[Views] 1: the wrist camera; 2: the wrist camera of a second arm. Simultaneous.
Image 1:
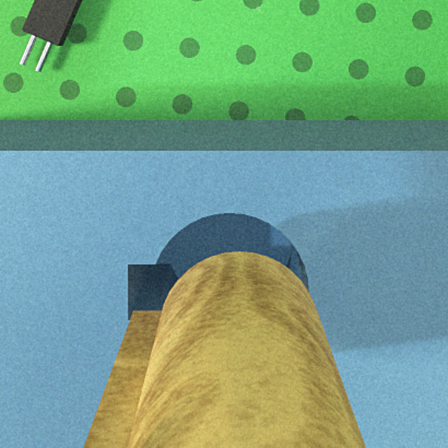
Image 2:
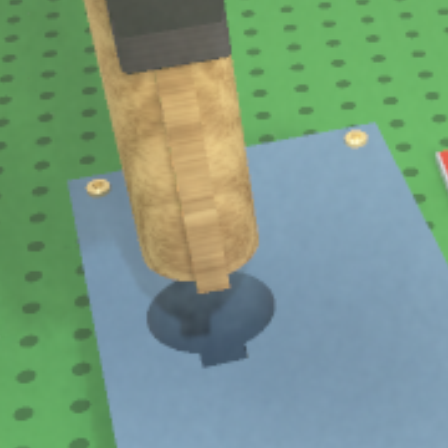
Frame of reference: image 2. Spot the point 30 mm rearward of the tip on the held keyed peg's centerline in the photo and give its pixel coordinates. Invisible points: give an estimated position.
[171, 89]
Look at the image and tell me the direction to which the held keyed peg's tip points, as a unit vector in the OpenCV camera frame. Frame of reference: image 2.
[0.01, 0.73, 0.68]
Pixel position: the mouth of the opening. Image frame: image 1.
[229, 292]
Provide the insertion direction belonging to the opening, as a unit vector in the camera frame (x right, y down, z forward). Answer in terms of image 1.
[0.00, 0.00, 1.00]
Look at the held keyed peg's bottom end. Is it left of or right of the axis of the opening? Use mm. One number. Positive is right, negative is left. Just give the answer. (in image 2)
0
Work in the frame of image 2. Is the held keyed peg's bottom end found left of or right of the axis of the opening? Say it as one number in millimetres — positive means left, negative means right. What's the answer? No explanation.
0
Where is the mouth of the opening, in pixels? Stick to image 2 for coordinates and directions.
[211, 310]
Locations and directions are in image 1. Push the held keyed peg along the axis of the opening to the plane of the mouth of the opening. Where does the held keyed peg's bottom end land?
[237, 295]
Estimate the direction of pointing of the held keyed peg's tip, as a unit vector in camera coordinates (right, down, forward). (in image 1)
[0.00, 0.00, 1.00]
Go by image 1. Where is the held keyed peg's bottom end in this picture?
[239, 330]
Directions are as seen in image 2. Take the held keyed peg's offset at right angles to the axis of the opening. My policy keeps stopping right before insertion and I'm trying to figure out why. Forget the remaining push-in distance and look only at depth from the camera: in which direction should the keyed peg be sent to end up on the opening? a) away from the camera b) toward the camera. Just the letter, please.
b
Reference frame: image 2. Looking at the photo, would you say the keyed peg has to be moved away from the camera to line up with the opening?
No
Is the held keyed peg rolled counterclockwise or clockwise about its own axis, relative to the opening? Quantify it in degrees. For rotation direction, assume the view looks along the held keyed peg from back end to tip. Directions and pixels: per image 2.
0°
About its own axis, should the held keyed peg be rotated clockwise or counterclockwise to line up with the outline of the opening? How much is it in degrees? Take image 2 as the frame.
0°
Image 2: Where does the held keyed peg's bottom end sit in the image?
[201, 246]
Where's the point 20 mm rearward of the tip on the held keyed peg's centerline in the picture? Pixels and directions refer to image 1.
[243, 411]
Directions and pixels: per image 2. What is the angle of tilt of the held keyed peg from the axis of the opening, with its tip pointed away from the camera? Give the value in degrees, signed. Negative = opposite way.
0
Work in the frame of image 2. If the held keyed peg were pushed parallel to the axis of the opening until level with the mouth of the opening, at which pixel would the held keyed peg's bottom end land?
[212, 305]
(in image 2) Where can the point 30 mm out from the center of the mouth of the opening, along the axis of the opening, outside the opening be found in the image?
[183, 165]
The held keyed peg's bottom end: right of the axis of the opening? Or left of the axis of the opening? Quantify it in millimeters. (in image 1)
Right, 1 mm
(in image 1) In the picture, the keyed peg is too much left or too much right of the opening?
Too much right
